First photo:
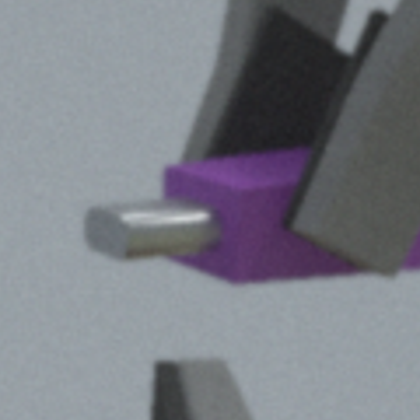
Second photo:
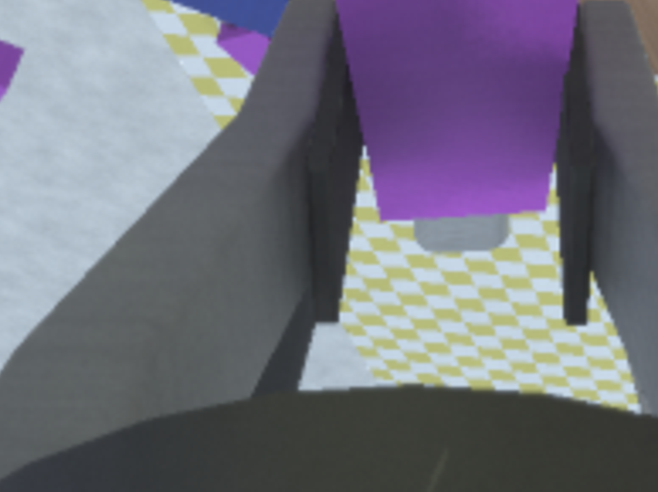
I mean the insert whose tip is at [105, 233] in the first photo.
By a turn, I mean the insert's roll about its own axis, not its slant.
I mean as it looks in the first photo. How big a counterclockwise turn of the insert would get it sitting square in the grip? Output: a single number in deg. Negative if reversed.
4
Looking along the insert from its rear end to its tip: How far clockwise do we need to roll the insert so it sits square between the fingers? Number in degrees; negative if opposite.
4
